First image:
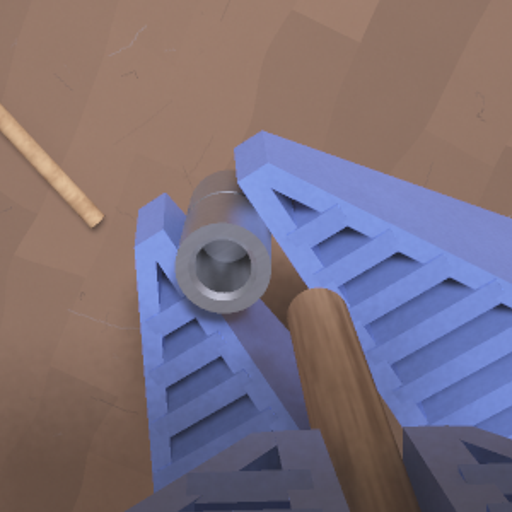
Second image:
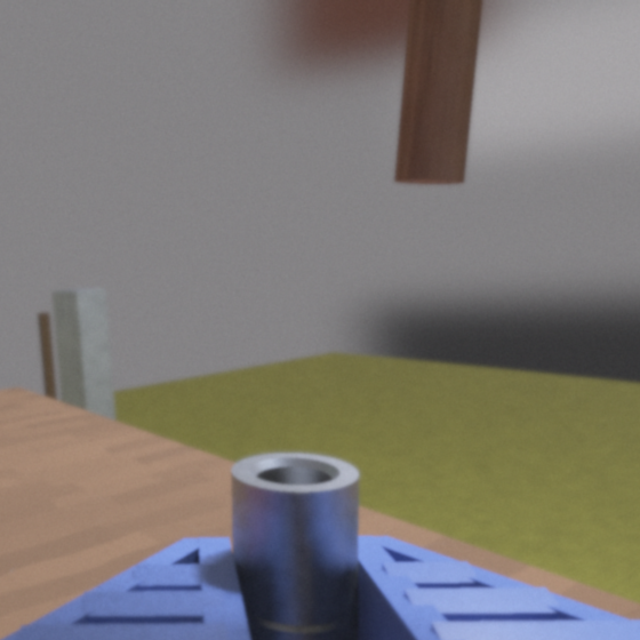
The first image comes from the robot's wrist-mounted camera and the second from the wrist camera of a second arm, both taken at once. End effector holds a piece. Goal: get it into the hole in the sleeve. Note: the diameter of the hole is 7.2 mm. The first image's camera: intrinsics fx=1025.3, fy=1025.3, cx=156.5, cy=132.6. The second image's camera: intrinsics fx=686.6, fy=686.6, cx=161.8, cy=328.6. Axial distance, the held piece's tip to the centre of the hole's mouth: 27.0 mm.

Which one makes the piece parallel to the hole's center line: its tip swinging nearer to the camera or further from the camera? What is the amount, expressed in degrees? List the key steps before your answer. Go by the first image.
Tip at [317, 316]
30 mm back along its center line: [370, 499]
If it were straight, that would be at [336, 498]
The difference has a component of 0.8 px nearer to the camera
At about 12.83 px/mm, that's 0.8 / 12.83 = 0.1 mm
Its tail end leans asin(0.1 / 30) = 0° that way
So: 0°

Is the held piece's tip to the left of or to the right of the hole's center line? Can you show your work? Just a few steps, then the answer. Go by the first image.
Tip at [317, 316], hole at [222, 268]
Gap along the axis ≈ 27.0 mm
Pushed straight in, it lands at [308, 224]
Its miss has a component of 84.9 px to the right
Scale that way ≈ 8.14 px/mm
Offset = 84.9 / 8.14 = 10.4 mm
So: Right

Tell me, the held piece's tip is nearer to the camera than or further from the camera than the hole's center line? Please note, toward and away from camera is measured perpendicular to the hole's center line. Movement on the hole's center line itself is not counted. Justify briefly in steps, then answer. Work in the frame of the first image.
The first image: tip at [317, 316], hole at [222, 268]
The second image: tip at [428, 182], hole at [294, 470]
Let g be the gap along the axis, d the offset away from the first image's camera, and s the offset to the right in the first image
s ≈ 10.4 mm
In the first image it looks 3.3 mm out along the axis: 0.37 g + 0.92 d - 0.1 s = 3.3
In the second image it looks 26.0 mm out along the axis: 0.95 g - 0.27 d - 0.13 s = 26.0
Solving: g = 27.0 mm, d = -6.2 mm
So: Nearer

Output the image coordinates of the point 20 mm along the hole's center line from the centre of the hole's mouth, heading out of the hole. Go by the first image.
[213, 338]

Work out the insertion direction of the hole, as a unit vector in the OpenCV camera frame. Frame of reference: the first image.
[0.11, -0.25, 0.96]

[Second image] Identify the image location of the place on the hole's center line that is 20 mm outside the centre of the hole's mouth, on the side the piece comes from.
[293, 262]

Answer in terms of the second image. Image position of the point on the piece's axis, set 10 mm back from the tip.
[439, 66]

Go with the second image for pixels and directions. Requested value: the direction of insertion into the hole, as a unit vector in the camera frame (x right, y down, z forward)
[0.02, 0.99, 0.10]

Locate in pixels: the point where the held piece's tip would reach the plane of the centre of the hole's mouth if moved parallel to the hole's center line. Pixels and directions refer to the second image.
[424, 471]
